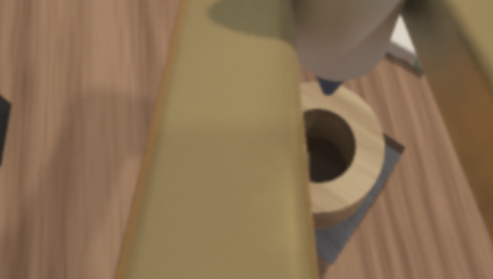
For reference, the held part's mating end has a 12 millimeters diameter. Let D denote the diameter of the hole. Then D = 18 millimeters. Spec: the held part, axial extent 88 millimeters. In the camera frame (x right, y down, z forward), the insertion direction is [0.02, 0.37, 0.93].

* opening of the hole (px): (318, 145)
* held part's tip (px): (328, 90)
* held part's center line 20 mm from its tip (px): (334, 56)
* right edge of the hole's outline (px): (356, 145)
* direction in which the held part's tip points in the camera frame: [0.02, 0.37, 0.93]
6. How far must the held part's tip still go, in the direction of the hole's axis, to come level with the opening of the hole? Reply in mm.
Can't tell exactly when looking along the axis: about 29 to 49 mm. A look from the side would help.
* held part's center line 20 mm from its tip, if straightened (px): (334, 56)
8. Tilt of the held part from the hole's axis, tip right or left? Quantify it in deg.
0°
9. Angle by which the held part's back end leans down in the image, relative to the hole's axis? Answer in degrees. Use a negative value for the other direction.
0
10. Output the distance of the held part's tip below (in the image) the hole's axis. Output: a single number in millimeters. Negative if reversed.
-2.5
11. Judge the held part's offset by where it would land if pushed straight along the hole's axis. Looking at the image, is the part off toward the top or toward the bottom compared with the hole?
It's off toward the top of the image.
